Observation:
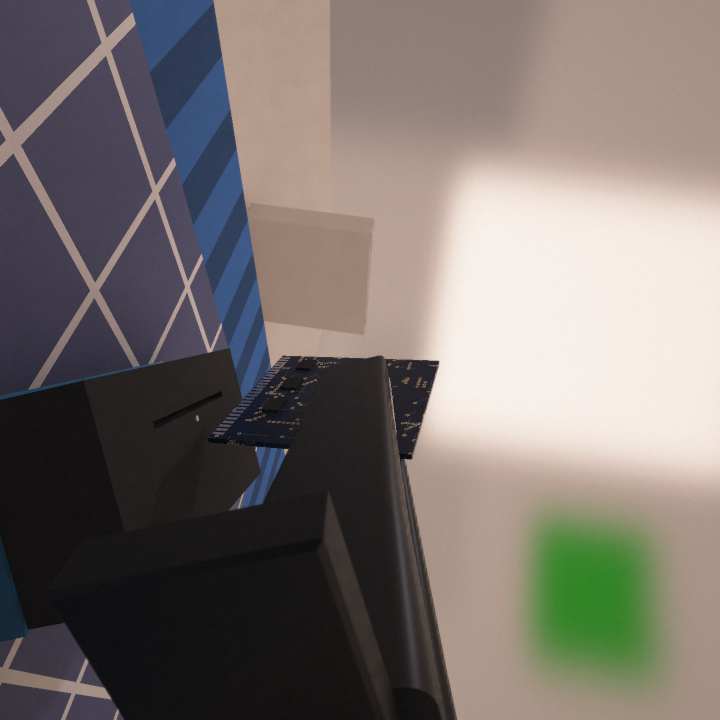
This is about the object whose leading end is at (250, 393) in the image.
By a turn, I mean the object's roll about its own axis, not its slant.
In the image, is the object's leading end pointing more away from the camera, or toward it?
Away
